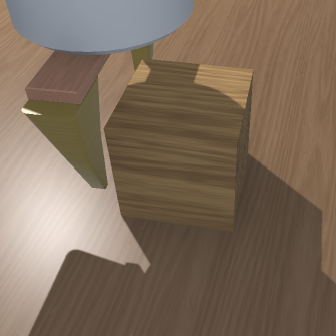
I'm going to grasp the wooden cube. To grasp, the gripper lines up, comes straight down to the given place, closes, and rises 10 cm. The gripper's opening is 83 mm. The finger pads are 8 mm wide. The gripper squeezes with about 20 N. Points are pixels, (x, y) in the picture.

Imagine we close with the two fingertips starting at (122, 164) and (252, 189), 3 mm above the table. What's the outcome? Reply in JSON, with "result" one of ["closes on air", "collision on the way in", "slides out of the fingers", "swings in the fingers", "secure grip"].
{"result": "secure grip"}
